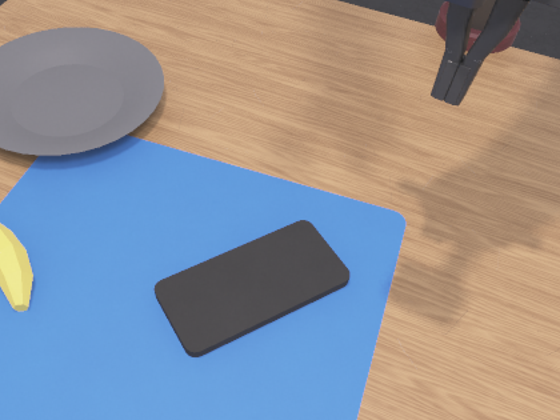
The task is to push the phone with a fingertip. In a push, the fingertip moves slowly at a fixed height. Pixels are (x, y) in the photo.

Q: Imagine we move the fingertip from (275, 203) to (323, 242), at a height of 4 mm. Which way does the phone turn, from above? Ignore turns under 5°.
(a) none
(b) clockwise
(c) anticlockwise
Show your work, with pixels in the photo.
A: In the photo, it goes mostly right.
The center of mass is at (253, 283).
The push's line passes above the center of mass.
Pushing right, above the center of mass, turns it clockwise.
Answer: b
